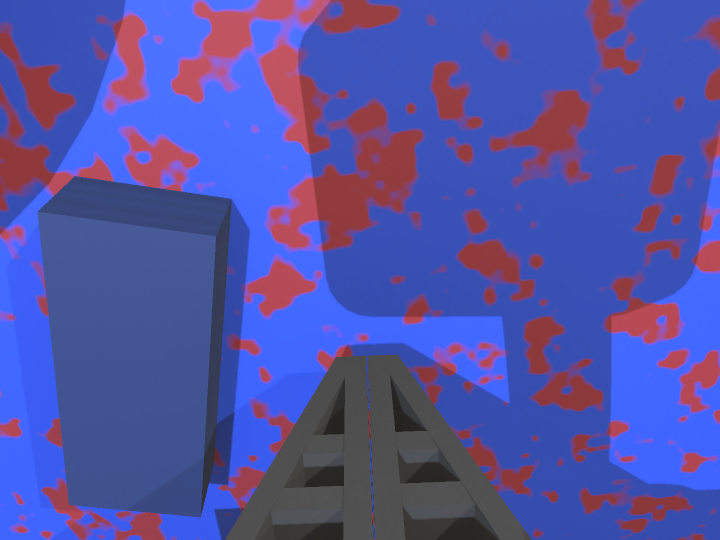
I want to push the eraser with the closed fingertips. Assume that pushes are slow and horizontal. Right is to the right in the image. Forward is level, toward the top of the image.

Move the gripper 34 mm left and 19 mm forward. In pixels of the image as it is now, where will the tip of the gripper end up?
(136, 295)

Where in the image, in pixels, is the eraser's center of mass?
(144, 363)

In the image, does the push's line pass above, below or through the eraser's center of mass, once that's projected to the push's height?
Above it

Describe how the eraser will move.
It slides, and turns counterclockwise by about 30° (seen from above).

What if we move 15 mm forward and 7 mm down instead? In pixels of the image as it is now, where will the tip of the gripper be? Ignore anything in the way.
(368, 289)
